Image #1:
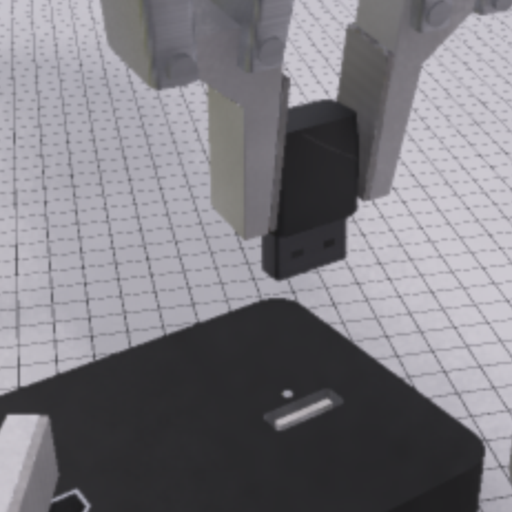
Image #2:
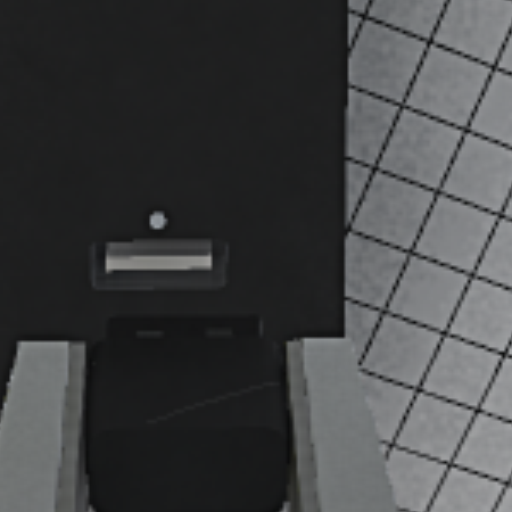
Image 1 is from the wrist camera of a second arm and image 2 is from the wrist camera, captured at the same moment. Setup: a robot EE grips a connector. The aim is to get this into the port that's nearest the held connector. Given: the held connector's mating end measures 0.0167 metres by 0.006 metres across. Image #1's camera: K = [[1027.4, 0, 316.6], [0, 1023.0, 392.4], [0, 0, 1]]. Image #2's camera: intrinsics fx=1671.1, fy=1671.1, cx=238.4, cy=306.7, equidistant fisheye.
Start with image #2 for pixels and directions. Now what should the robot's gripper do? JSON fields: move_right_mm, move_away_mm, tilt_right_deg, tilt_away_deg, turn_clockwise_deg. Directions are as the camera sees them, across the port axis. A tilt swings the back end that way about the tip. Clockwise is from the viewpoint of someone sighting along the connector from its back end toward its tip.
{"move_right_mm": -3.1, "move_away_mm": 4.0, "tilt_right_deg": 0, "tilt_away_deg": 0, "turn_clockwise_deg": -1}
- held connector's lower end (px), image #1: (304, 264)
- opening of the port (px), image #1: (304, 408)
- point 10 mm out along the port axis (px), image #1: (303, 370)
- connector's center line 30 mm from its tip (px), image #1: (304, 116)
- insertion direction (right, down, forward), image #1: [0.00, 0.80, 0.60]
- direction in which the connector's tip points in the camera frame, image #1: [0.00, 0.81, 0.59]
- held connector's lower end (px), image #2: (184, 340)
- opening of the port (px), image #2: (158, 265)
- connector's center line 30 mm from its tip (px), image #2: (188, 474)
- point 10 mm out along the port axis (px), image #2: (157, 295)
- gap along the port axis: 32 mm
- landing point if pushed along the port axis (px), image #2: (183, 236)
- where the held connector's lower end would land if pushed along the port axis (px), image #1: (306, 394)
